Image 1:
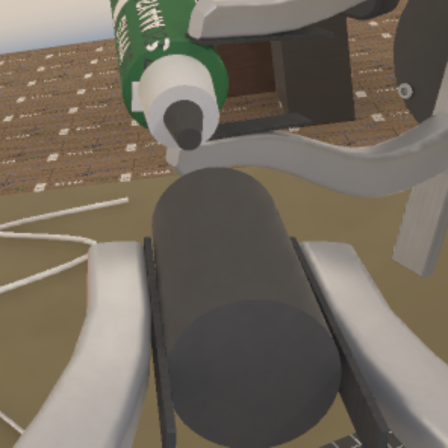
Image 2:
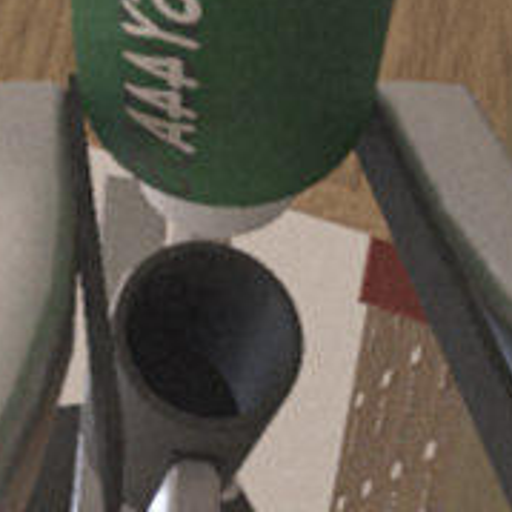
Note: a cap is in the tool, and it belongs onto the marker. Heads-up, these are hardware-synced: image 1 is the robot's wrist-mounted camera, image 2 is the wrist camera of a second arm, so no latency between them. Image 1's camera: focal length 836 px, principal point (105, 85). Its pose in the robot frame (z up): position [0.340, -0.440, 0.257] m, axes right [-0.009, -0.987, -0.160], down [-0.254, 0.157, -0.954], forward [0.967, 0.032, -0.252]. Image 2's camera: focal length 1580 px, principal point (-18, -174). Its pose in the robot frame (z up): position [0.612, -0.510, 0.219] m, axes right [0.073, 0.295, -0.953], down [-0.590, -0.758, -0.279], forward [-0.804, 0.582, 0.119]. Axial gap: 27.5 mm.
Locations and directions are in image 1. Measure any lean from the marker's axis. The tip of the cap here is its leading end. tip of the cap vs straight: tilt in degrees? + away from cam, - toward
+8°

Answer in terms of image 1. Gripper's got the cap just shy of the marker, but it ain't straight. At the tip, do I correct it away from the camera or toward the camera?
Toward

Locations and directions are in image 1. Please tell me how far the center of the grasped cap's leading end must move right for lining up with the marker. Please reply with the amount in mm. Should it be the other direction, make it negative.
-0.4
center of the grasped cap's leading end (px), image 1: (214, 224)
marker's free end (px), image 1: (189, 139)
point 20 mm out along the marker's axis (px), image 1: (205, 198)
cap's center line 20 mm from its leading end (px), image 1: (232, 294)
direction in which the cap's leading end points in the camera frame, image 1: [0.01, -0.29, 0.96]
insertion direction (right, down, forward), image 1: [-0.04, -0.41, 0.91]
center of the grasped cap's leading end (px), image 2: (208, 332)
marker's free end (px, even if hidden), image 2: (215, 206)
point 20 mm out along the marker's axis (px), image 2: (210, 298)
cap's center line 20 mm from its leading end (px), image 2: (181, 390)
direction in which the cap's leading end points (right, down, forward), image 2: [0.03, -0.58, -0.81]
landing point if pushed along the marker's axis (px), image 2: (216, 210)
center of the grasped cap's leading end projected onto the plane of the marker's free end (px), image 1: (191, 139)

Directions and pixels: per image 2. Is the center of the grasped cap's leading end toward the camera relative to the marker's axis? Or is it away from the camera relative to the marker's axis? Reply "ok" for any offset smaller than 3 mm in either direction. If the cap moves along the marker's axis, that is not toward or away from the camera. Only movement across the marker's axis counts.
ok

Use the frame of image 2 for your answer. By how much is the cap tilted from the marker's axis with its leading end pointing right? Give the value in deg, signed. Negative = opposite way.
+7

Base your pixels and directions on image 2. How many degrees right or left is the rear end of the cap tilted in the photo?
7° left.
